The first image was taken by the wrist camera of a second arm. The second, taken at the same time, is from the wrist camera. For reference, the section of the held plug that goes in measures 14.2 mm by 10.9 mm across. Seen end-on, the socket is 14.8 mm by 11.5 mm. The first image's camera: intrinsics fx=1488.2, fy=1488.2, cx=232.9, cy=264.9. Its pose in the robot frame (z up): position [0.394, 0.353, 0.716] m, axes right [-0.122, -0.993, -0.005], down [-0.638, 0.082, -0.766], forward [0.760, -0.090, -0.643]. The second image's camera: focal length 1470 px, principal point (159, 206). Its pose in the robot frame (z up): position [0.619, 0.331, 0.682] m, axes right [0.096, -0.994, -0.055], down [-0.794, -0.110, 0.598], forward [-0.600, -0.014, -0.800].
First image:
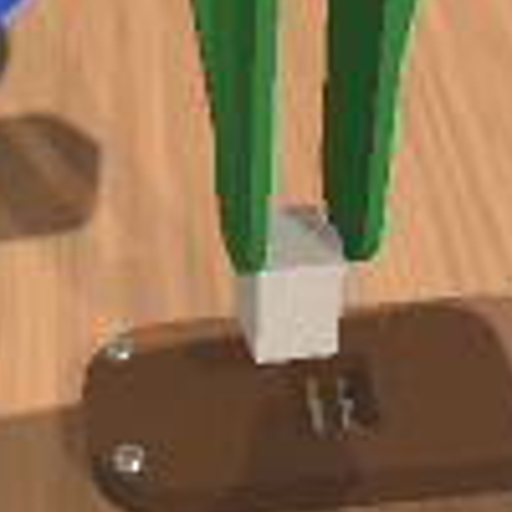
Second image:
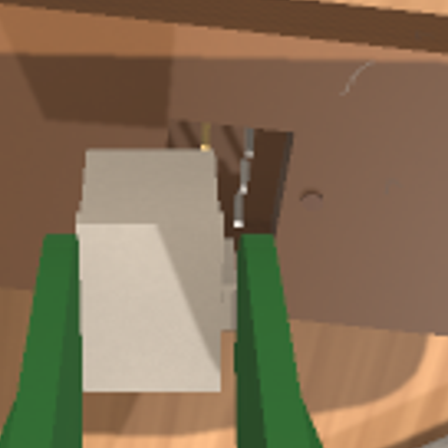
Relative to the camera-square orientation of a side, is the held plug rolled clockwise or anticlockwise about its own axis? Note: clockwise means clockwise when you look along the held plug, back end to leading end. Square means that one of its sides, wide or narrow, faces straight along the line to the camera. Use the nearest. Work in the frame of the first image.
Anticlockwise

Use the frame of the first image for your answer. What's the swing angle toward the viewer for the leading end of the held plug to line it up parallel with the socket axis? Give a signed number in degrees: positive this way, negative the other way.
-9

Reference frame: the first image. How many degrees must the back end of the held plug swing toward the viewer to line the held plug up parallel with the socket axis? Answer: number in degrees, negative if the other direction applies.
9

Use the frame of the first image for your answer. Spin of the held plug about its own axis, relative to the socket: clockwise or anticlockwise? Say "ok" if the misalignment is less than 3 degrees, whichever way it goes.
Anticlockwise

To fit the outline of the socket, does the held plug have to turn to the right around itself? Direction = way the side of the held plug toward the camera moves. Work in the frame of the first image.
No

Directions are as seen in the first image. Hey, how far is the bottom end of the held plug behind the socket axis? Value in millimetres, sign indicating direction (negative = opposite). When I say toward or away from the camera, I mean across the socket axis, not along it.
1.7

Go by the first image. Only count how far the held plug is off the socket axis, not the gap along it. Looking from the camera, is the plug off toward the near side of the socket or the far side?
Far side
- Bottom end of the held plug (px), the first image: (283, 330)
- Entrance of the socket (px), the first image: (331, 391)
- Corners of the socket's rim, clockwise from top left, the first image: (282, 358), (362, 351), (383, 426), (298, 434)
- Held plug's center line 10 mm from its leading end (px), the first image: (285, 267)
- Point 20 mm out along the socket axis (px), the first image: (337, 282)
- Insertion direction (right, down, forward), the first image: [0.01, 0.77, 0.64]
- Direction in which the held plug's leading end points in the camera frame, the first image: [-0.02, 0.85, 0.52]
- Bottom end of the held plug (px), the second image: (150, 220)
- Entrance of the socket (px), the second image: (222, 190)
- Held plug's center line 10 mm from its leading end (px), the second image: (150, 279)
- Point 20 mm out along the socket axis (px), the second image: (217, 331)
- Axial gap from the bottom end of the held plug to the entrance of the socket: 9.6 mm
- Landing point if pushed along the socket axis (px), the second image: (156, 157)
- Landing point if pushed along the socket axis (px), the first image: (282, 381)

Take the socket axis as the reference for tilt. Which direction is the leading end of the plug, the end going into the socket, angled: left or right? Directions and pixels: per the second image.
left

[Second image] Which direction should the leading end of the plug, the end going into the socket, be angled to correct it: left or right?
right
